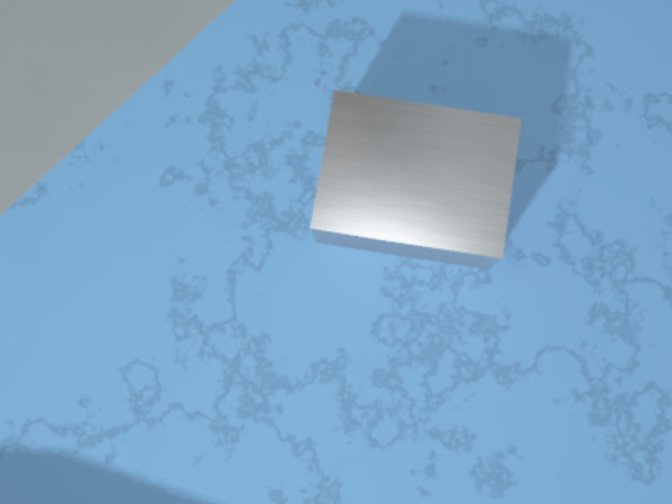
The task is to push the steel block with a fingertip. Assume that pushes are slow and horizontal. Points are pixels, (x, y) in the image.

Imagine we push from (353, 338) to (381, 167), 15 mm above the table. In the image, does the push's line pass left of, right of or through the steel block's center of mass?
Left of it

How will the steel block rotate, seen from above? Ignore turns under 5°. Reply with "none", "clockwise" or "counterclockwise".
clockwise
